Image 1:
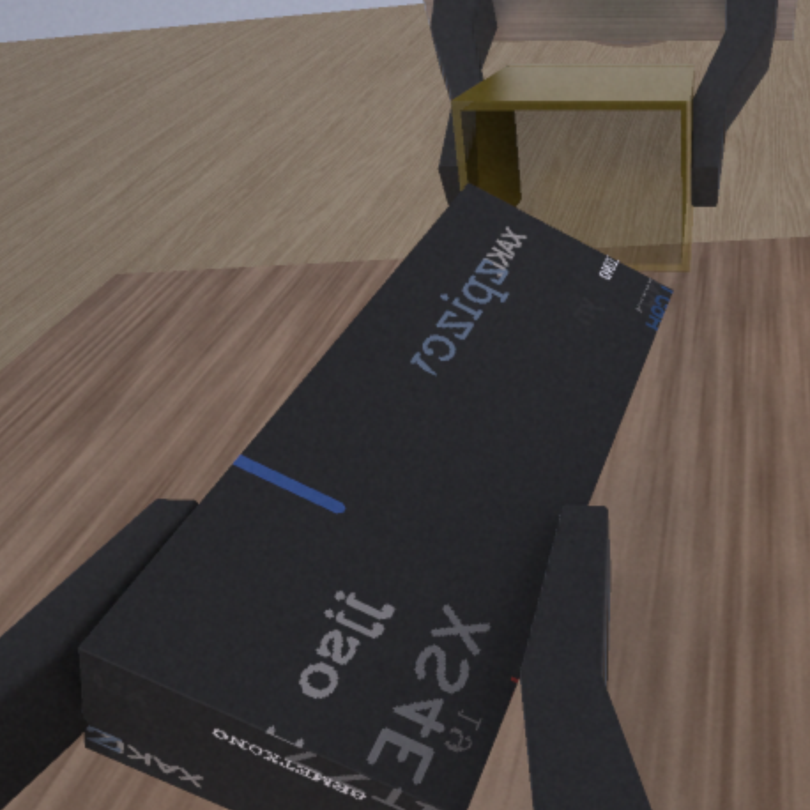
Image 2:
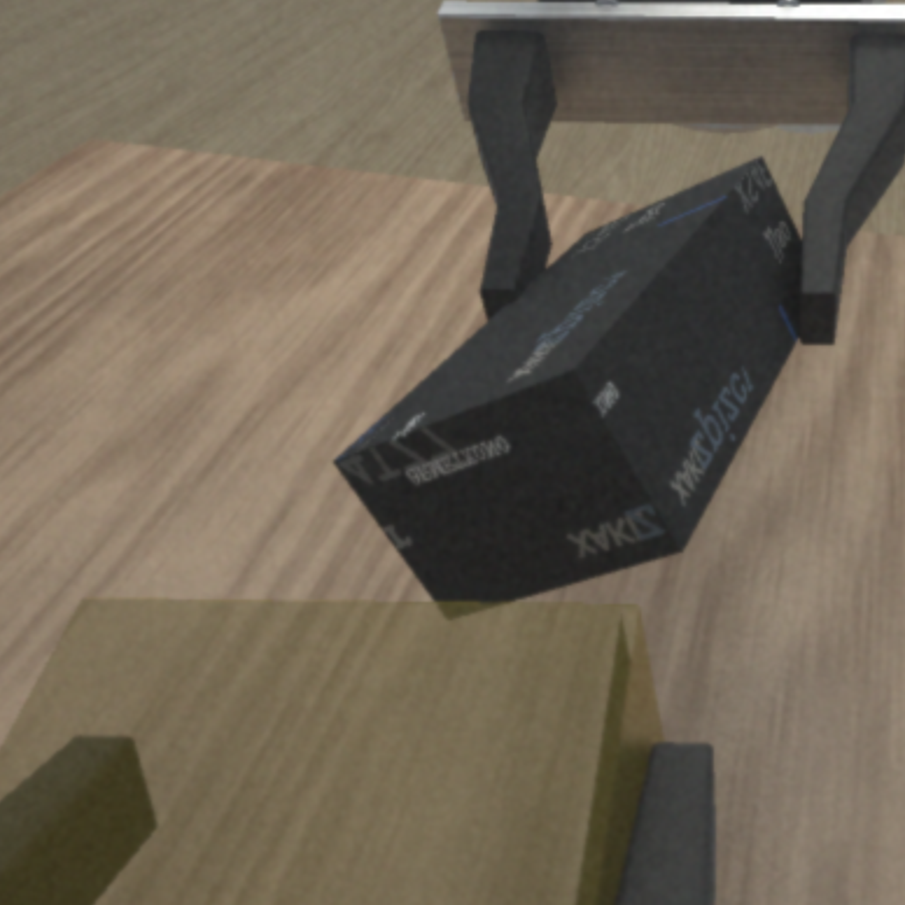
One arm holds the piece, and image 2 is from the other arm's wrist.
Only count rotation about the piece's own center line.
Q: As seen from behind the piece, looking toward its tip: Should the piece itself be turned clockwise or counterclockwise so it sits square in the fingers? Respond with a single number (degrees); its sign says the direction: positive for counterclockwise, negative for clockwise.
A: 25.8

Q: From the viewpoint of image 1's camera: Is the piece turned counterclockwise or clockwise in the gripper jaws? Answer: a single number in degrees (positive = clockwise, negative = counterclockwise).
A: 25.8

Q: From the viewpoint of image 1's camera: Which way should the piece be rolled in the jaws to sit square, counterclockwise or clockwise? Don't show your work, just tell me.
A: Counterclockwise

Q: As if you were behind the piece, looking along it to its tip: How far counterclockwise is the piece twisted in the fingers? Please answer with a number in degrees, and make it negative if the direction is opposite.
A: -25.8
